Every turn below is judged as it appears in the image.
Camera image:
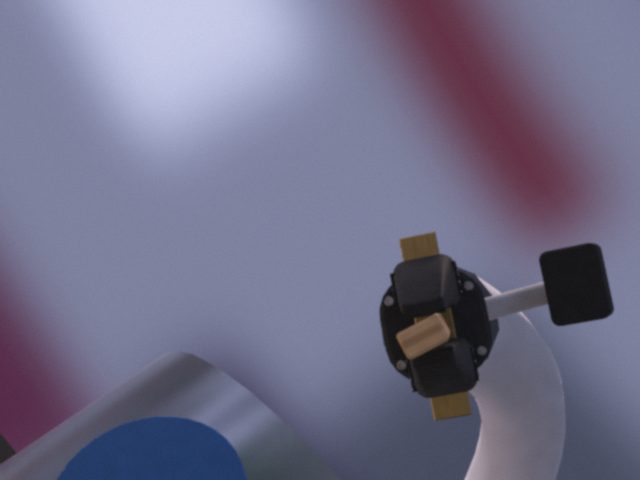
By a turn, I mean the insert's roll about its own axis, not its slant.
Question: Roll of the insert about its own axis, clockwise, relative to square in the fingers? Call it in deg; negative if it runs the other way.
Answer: -17
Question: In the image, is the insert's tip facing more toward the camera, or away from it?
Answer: Toward
